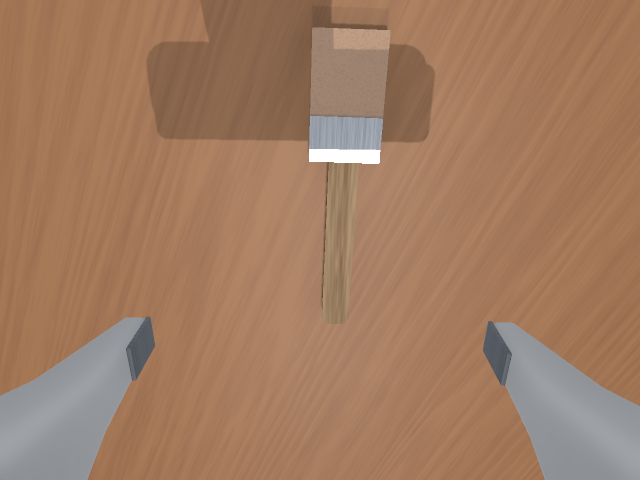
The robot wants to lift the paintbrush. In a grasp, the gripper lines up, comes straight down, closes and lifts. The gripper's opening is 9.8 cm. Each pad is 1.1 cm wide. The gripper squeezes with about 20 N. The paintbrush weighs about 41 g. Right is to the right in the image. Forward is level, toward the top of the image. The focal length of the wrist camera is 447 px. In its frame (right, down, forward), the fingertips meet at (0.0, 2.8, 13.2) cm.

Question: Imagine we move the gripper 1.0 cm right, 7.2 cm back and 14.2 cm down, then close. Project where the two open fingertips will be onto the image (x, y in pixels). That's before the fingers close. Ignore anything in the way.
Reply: (261, 295) and (412, 297)

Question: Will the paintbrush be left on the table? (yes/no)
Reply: yes
